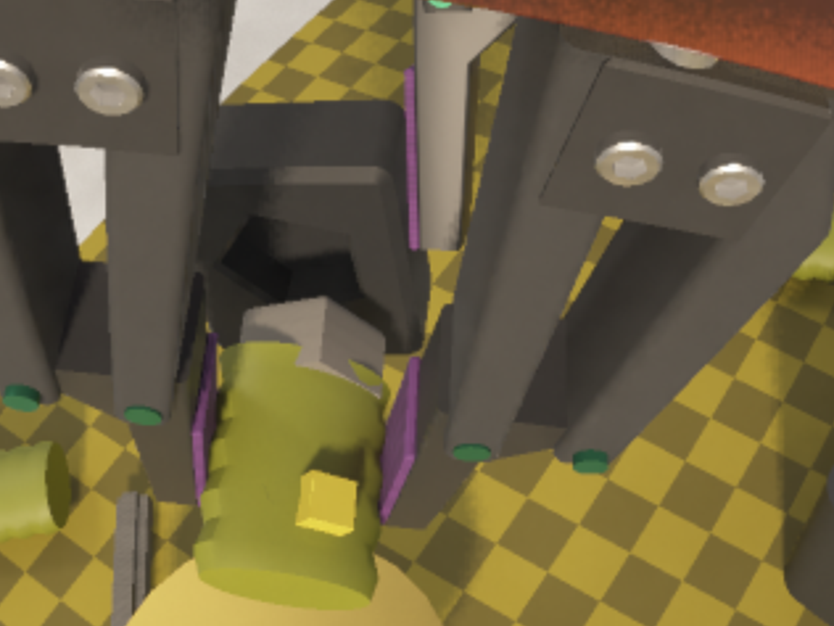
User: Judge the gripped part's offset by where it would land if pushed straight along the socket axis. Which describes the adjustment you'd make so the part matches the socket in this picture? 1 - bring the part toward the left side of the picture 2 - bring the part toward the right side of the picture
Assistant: 1
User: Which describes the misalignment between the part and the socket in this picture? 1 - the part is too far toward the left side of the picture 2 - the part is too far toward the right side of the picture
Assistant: 2
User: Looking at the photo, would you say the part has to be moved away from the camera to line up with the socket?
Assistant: No
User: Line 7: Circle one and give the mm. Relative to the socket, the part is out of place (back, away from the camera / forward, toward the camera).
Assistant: Back, away from the camera, 5.1 mm
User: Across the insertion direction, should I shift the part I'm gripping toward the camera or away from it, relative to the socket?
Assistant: I should shift it toward the camera.
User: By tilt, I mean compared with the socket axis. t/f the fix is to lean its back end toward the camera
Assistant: true
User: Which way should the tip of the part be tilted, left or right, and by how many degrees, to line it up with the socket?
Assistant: Right, 5 degrees
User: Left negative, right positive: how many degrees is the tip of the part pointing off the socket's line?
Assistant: -5°
